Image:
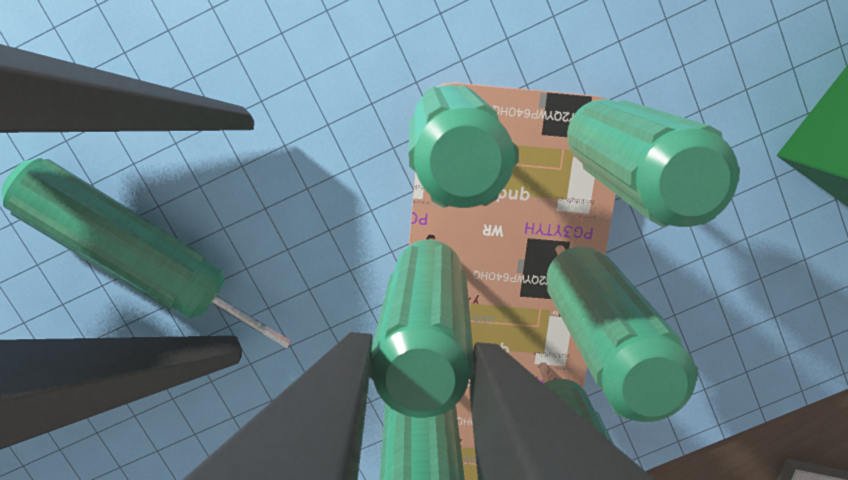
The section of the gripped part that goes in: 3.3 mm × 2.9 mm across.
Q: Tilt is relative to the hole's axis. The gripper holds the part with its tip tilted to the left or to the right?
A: The tip is tilted to the right.

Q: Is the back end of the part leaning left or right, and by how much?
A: Left, 2°

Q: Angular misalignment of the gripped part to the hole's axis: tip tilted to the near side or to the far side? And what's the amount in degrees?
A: 1° to the far side

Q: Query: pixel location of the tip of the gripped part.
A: (431, 242)

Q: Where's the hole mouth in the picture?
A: (431, 239)

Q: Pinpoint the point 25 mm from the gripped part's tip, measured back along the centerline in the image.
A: (429, 263)

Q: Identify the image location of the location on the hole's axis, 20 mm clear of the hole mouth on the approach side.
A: (432, 256)

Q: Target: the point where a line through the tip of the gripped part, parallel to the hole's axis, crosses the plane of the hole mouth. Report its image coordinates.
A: (430, 240)
